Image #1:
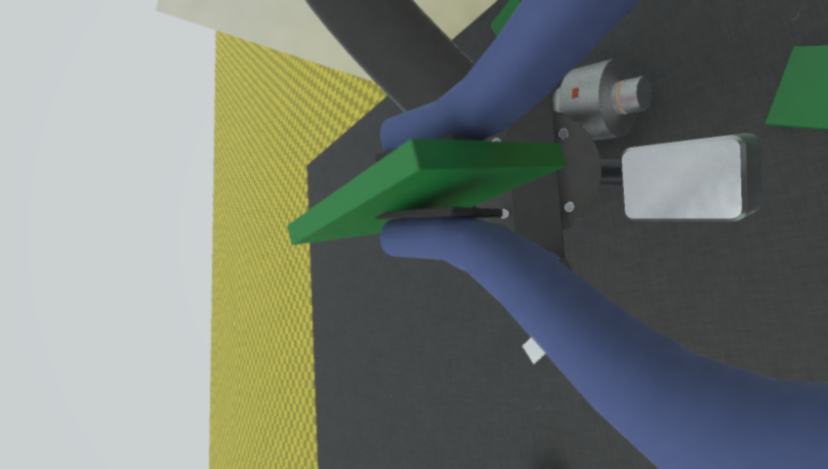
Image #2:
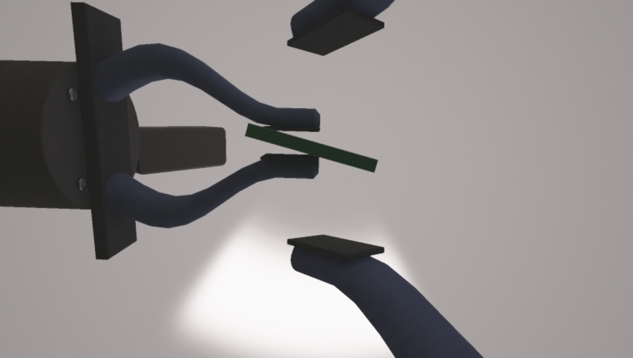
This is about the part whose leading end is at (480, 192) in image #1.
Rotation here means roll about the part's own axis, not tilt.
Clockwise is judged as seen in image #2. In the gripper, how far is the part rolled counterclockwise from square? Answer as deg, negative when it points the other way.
-14
